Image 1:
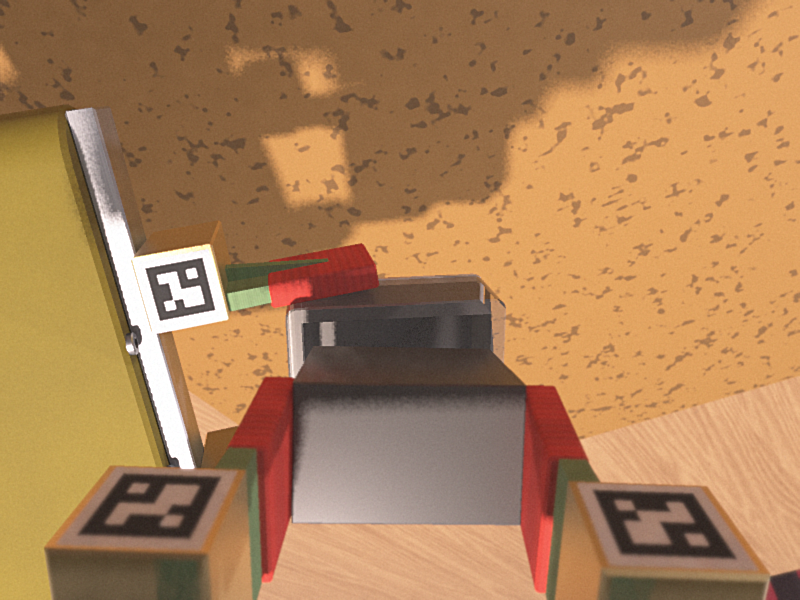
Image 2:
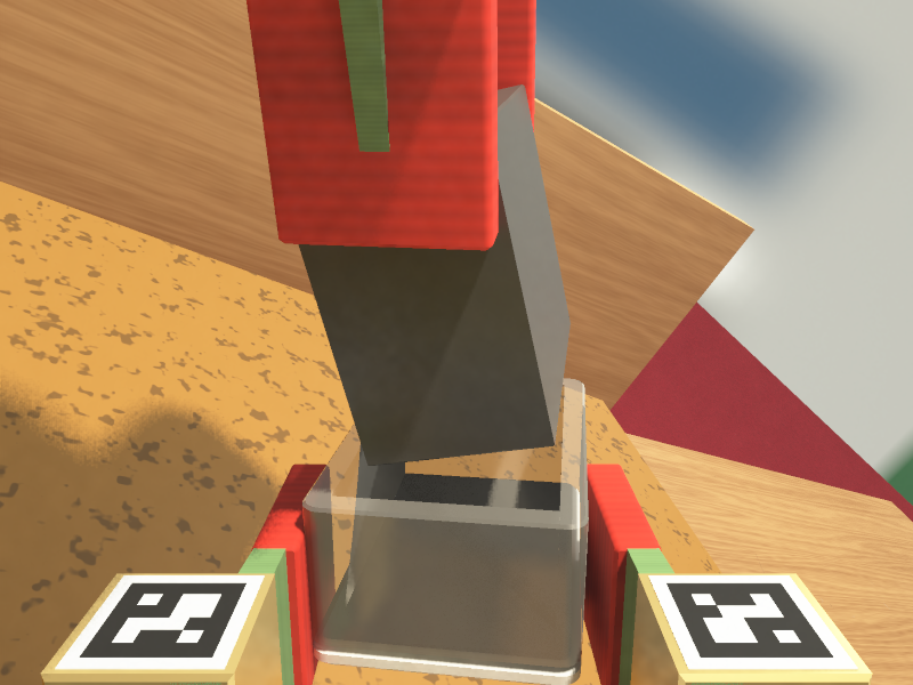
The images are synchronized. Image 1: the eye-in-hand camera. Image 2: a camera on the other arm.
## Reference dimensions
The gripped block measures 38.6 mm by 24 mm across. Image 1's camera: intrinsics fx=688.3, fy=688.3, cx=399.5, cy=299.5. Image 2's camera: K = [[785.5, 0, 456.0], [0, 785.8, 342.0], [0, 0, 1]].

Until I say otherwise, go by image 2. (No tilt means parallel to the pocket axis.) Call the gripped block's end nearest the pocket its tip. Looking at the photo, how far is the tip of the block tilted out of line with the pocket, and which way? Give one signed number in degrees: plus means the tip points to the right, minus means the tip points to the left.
13°
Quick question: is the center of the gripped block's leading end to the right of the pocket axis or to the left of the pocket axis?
Right
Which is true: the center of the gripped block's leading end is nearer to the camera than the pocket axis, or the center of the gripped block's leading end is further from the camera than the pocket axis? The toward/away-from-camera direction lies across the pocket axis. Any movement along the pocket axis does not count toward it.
Nearer
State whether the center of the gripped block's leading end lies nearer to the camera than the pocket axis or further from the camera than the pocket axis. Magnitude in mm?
Nearer, 0.8 mm
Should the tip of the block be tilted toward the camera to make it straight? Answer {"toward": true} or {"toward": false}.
{"toward": true}
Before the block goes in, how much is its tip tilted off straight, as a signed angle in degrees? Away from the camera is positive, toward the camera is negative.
+4°
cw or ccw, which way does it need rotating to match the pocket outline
ccw
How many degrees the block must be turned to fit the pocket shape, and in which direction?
3° counterclockwise
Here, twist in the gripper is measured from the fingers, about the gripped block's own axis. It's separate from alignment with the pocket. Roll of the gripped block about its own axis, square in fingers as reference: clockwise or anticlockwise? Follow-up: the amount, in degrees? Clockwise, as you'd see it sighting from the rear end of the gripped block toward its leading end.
0 degrees
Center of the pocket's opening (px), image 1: (398,377)
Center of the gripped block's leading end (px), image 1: (400,400)
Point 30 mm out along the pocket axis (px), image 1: (418,440)
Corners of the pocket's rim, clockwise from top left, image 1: (301,323), (491,313), (488,426), (307,439)
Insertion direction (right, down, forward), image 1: [-0.13, -0.29, 0.95]
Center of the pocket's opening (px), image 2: (466,431)
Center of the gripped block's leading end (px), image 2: (482,387)
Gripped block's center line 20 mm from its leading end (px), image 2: (450,257)
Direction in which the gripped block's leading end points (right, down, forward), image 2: [0.23, 0.91, 0.36]
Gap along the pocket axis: 7.4 mm
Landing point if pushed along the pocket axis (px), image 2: (482,433)
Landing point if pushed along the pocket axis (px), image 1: (396,387)
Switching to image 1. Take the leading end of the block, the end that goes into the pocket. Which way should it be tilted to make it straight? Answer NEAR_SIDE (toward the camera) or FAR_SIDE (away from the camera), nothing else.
NEAR_SIDE
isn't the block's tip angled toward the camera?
no
